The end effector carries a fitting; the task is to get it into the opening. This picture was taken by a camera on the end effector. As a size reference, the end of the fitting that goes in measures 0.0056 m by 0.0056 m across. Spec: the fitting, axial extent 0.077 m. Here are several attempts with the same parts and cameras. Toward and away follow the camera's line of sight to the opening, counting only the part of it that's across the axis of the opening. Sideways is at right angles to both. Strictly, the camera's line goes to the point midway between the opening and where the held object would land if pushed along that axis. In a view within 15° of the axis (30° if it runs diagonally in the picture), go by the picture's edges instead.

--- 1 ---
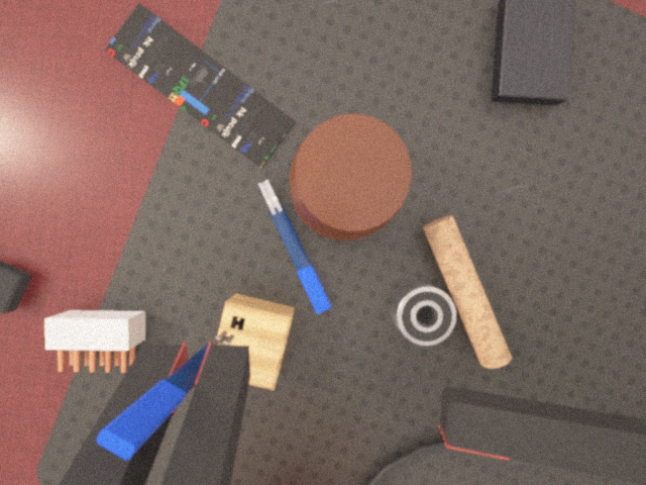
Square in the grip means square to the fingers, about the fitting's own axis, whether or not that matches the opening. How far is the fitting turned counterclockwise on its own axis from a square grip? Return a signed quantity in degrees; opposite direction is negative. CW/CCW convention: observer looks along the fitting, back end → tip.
-27
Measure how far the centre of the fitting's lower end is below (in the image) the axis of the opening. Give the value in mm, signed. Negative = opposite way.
3.8
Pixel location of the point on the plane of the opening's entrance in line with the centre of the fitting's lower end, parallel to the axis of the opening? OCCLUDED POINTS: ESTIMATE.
(233, 330)
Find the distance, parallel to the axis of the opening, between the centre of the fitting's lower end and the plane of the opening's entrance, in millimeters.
10.8 mm

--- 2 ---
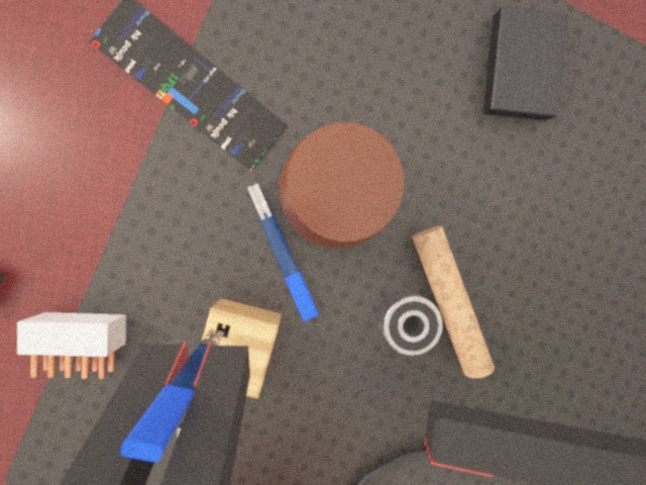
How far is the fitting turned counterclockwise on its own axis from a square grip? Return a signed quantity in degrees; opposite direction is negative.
-13
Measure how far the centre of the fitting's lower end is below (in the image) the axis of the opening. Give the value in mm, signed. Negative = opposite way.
0.3
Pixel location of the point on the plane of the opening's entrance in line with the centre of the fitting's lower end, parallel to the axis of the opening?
(219, 330)
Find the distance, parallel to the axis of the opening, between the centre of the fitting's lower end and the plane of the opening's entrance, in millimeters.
7.2 mm

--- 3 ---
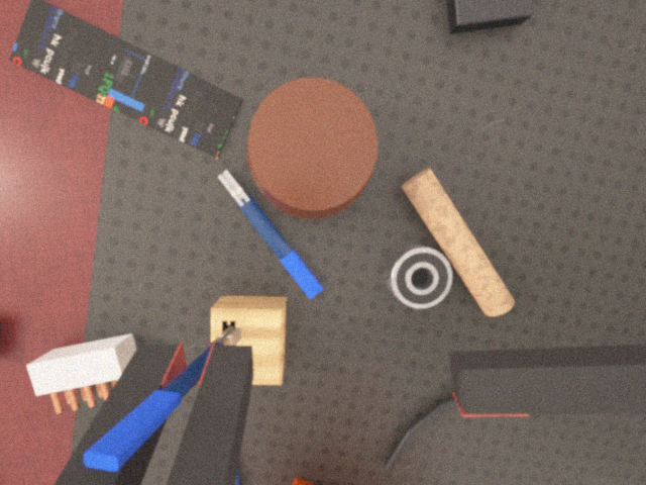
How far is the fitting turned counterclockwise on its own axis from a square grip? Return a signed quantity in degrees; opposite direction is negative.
0
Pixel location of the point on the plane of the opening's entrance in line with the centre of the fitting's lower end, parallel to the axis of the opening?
(236, 330)
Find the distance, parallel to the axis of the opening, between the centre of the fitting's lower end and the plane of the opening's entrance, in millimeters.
3.0 mm

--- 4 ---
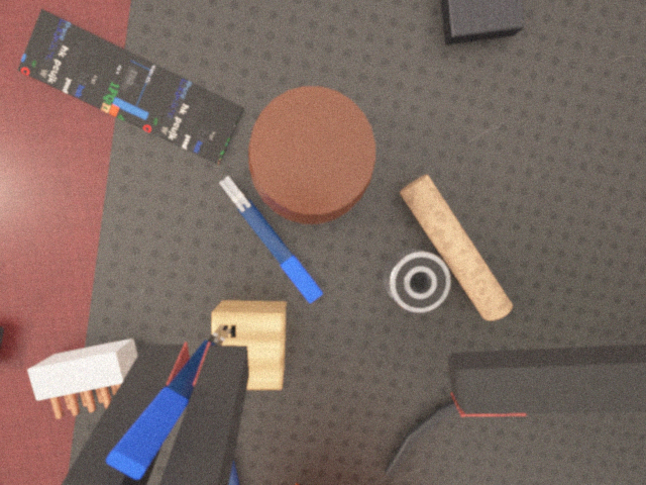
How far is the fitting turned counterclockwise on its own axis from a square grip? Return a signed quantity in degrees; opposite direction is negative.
-31
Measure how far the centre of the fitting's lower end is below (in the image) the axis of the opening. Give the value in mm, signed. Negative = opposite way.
-1.1
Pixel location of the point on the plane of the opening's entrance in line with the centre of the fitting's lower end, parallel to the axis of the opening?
(224, 329)
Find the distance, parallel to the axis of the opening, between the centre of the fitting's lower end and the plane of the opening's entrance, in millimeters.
3.5 mm

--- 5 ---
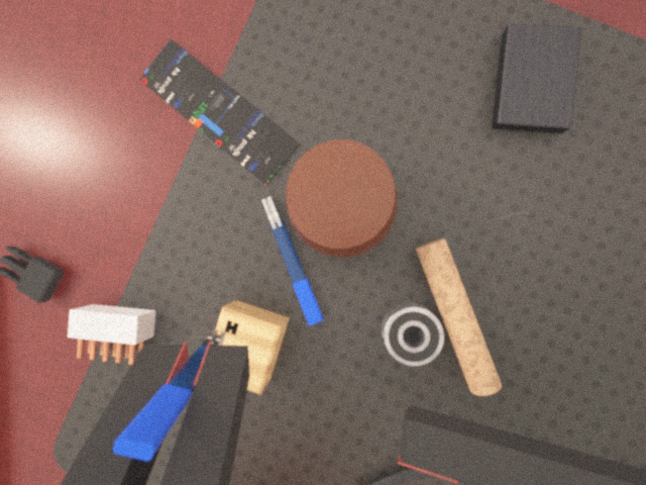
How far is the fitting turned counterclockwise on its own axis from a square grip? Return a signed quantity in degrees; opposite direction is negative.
-14
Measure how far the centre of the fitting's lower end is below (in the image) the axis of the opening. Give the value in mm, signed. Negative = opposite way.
-1.8
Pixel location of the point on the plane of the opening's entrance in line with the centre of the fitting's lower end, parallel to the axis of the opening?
(236, 324)
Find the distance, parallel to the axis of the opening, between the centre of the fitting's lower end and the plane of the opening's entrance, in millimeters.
23.1 mm

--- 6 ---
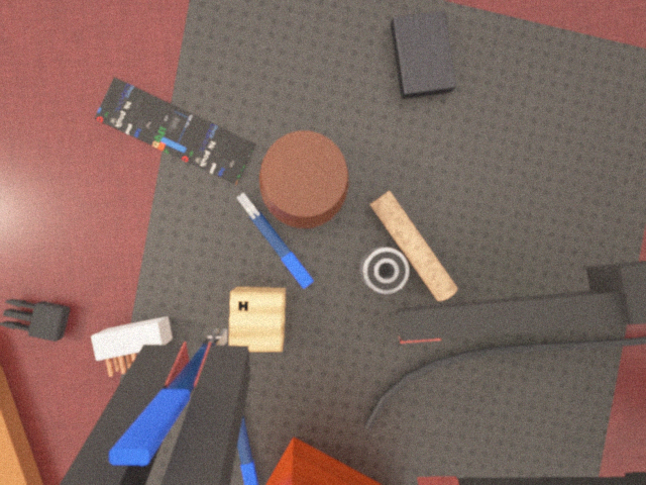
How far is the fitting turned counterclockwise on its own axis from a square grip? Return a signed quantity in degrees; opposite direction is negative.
0
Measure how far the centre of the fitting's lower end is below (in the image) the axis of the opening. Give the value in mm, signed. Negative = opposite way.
1.2
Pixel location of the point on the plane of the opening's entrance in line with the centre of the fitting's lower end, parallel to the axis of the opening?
(243, 307)
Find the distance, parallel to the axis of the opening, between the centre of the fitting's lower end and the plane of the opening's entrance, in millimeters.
57.3 mm

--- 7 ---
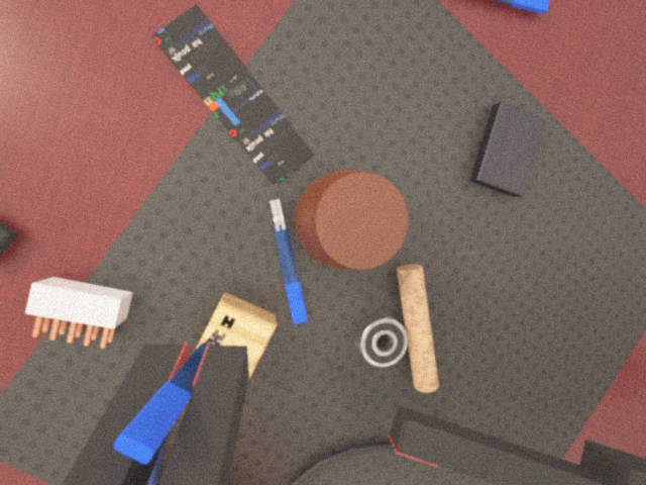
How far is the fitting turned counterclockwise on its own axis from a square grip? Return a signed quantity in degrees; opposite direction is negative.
-28
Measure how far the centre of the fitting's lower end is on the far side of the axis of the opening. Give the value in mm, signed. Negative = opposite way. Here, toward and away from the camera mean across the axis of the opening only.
-2.1
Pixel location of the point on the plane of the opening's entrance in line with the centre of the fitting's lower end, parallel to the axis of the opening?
(225, 317)
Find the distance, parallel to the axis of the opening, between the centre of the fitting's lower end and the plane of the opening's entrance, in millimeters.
28.6 mm

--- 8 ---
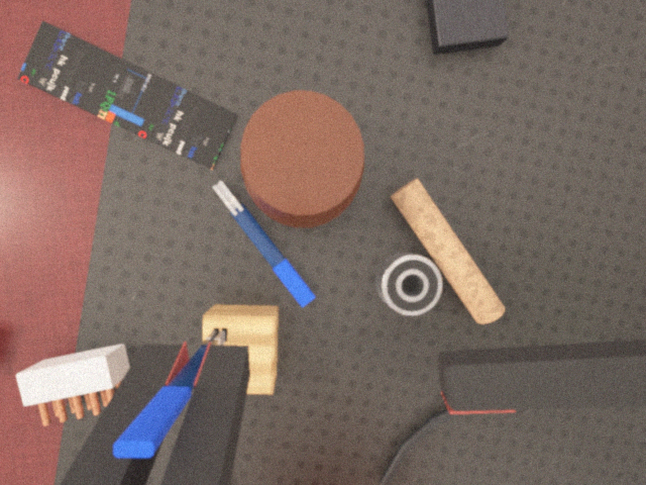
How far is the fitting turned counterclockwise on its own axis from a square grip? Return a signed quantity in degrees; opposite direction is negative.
0
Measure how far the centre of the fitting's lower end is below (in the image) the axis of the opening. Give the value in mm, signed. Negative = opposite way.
0.0
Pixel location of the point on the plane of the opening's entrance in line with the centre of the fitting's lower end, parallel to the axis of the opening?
(220, 334)
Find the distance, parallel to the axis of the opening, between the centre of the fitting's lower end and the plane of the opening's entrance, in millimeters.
2.9 mm
